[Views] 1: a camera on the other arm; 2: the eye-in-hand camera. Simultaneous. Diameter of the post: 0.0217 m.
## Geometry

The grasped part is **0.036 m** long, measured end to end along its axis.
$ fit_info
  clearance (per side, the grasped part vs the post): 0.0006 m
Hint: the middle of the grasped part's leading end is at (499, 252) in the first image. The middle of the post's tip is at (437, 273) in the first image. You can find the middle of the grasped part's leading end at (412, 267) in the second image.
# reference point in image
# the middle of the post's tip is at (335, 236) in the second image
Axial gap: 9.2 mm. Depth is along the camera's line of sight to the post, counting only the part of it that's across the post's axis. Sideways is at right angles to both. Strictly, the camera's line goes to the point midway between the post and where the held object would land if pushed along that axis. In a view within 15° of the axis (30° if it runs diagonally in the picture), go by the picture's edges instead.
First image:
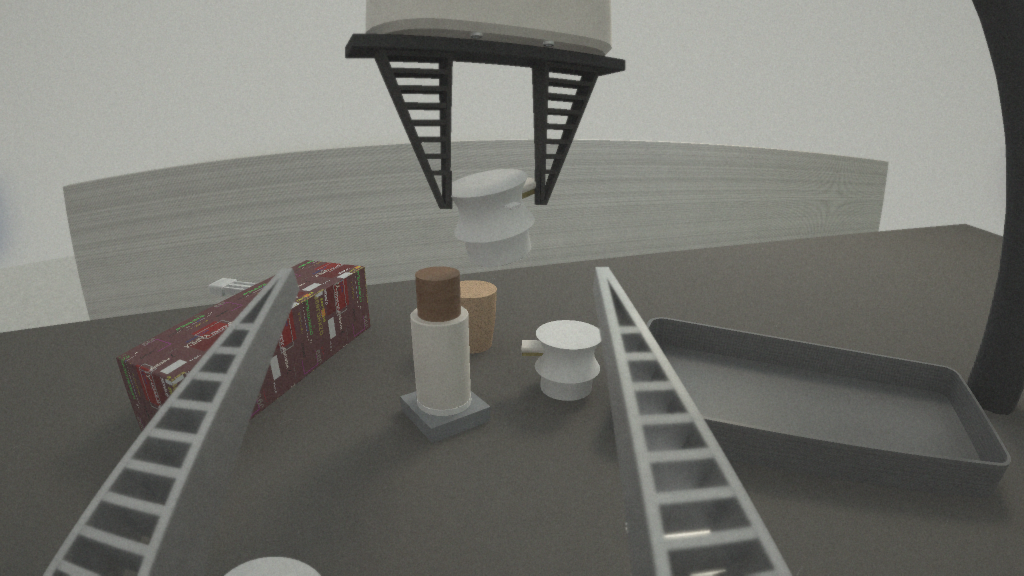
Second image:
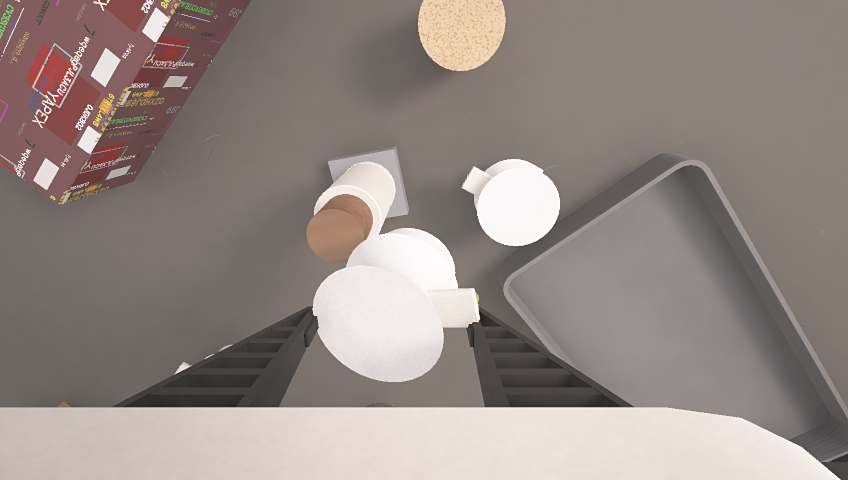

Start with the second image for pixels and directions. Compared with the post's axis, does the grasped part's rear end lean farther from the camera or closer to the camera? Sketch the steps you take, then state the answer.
If it were straight, the grasped part would be seen about 26° from end-on
It's seen about 33° from end-on
Its rear end leans 33 - 26 = 7° farther from the camera, so its leading end points closer to the camera
Answer: Farther

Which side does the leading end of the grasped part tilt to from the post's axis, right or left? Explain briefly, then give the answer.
Leading end at (412, 267)
30 mm back along its center line: (383, 315)
If it were straight, that would be at (405, 312)
The difference has a component of 19.0 px left
At about 3.44 px/mm, that's 19.0 / 3.44 = 5.5 mm
Its rear end leans asin(5.5 / 30) = 11° that way, so its leading end points right
Answer: Right
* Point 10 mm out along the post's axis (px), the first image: (436, 253)
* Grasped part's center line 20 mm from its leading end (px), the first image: (492, 213)
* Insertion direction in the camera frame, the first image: [-0.01, 0.94, 0.35]
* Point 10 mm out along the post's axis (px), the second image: (328, 246)
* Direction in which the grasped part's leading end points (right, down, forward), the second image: [0.26, -0.40, 0.88]
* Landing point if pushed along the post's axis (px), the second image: (414, 257)
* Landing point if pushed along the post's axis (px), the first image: (499, 270)

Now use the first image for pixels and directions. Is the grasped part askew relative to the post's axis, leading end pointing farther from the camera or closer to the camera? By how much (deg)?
8° farther

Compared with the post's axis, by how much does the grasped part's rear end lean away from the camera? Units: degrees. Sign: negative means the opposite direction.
-8
